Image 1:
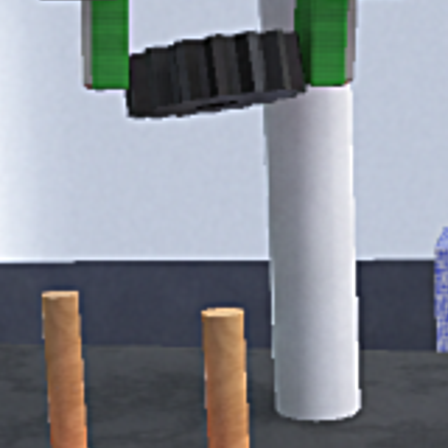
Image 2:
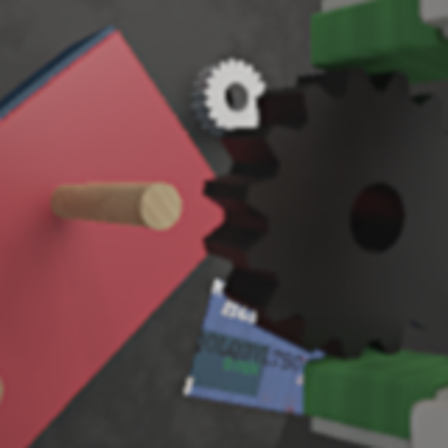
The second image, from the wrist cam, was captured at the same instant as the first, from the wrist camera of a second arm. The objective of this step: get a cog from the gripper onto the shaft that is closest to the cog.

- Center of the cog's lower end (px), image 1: (217, 104)
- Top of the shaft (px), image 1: (222, 312)
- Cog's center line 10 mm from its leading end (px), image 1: (211, 67)
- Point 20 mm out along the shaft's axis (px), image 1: (219, 238)
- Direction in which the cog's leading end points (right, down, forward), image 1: [0.13, 0.99, 0.00]
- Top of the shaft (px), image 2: (161, 206)
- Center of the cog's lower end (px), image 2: (324, 209)
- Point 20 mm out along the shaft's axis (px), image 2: (206, 208)
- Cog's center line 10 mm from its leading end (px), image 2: (359, 215)
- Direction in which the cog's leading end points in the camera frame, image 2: [-0.51, -0.11, 0.85]
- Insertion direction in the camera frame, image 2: [-0.64, -0.05, 0.77]
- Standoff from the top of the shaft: 55.7 mm
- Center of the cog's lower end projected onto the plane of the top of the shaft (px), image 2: (164, 202)
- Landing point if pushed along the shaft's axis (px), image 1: (226, 312)
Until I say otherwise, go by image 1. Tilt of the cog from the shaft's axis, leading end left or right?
Right
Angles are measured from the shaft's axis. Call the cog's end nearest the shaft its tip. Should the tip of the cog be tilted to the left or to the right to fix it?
The tip should be tilted to the left.
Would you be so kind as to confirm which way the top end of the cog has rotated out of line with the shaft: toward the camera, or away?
Away
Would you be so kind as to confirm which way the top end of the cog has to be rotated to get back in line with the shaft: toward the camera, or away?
Toward
